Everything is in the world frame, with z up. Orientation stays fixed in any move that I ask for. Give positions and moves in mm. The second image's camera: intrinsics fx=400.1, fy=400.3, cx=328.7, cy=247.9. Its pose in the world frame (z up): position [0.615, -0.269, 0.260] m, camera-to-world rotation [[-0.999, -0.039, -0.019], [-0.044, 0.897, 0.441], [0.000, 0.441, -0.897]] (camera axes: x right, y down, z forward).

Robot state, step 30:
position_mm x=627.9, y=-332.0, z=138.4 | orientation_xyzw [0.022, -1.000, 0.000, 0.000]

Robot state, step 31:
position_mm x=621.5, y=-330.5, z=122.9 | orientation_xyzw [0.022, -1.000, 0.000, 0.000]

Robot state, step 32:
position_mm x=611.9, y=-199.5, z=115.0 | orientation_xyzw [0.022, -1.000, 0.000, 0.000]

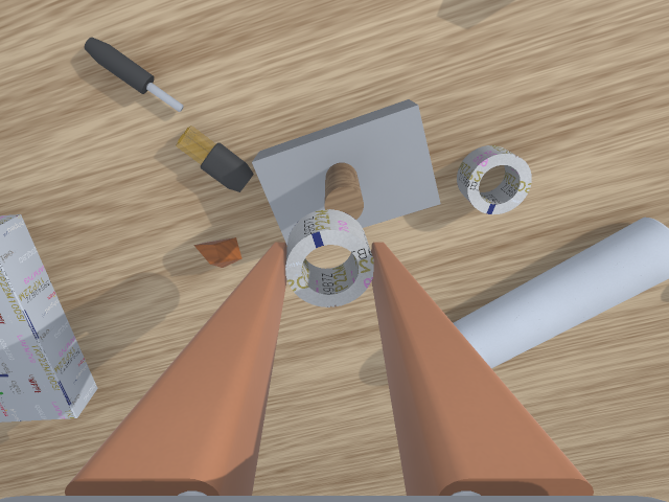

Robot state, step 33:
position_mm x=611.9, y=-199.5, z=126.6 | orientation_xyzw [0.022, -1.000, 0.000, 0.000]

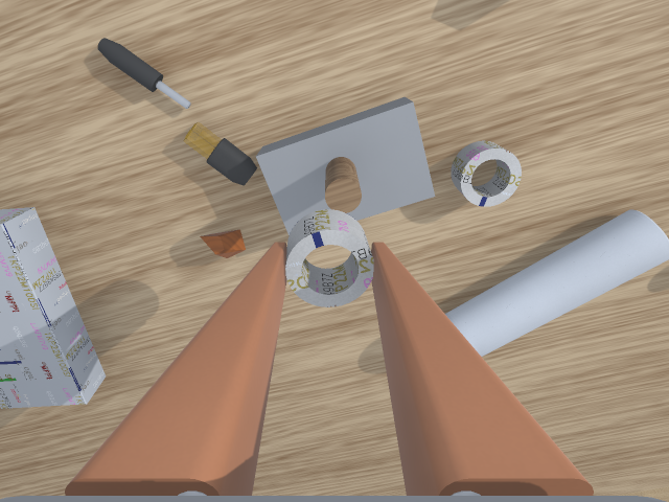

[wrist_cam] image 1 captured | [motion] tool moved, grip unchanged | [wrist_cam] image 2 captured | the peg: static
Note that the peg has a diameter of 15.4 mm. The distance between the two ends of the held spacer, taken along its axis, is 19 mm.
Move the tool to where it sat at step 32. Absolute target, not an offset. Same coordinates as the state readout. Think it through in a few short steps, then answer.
Now at x=611.9, y=-199.5, z=126.6
Move by x=0.0, y=0.0, z=-11.6
x: 611.9 + 0.0 = 611.9
y: -199.5 + 0.0 = -199.5
z: 126.6 - 11.6 = 115.0
=> x=611.9, y=-199.5, z=115.0

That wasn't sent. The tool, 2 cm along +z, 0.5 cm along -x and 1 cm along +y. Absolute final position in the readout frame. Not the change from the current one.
x=606.9, y=-189.5, z=146.6
